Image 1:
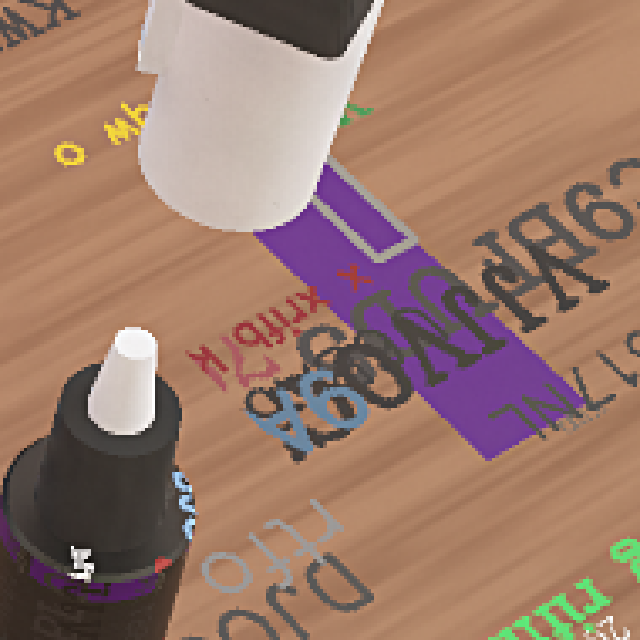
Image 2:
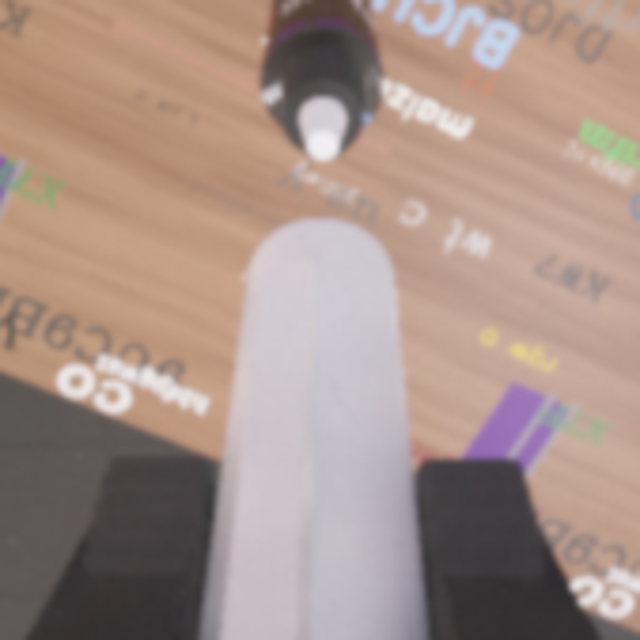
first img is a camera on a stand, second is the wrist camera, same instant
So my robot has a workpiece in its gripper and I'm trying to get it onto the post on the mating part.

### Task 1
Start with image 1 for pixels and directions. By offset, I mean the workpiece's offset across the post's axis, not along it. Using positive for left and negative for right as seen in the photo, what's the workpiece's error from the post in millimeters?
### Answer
-4 mm

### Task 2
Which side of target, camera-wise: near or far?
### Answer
Near.

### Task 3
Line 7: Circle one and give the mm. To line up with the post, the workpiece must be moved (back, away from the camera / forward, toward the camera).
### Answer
Back, away from the camera, 1 mm

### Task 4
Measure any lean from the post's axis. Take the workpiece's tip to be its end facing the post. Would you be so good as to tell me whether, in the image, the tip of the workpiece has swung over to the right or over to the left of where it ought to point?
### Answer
It has swung 3.1° over to the left.

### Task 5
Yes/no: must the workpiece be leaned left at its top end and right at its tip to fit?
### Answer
yes
